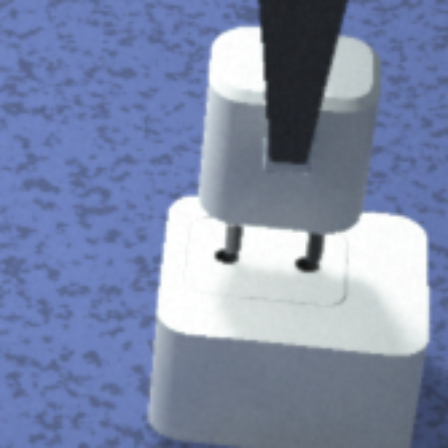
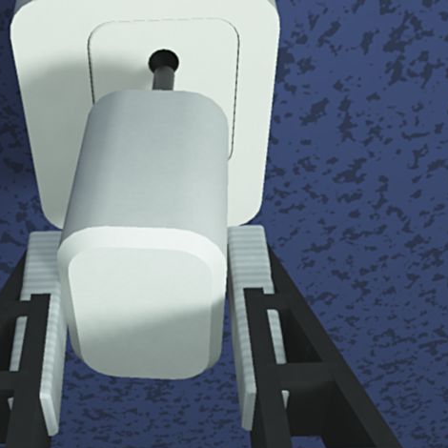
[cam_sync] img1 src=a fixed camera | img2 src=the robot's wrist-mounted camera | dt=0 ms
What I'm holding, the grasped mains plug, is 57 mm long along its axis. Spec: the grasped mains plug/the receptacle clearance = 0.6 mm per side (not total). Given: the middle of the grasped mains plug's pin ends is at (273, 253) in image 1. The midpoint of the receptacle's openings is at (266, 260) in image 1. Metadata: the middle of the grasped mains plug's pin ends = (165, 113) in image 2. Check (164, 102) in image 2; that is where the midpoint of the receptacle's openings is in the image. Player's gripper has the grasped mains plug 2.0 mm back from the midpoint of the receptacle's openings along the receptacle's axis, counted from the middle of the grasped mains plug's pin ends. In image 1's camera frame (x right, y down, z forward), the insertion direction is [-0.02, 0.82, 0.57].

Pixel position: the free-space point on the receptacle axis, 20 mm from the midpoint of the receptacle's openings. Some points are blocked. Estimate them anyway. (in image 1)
(274, 191)

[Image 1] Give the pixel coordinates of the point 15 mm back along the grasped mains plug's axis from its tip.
(279, 205)

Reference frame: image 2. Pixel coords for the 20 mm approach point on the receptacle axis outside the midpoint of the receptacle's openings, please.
(166, 162)

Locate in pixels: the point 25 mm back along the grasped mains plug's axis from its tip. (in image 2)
(156, 190)

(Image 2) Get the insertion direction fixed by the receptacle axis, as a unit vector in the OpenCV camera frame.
[-0.01, -0.74, 0.67]

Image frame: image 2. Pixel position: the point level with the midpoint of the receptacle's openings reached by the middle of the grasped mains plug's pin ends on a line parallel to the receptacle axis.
(165, 107)

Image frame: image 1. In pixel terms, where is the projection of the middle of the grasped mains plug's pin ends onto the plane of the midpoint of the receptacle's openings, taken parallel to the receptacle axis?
(272, 260)

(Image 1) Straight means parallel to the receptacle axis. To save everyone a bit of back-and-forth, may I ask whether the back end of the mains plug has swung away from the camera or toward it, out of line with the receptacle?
Toward

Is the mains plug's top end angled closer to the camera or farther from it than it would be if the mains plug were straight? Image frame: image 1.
It's angled closer to the camera.
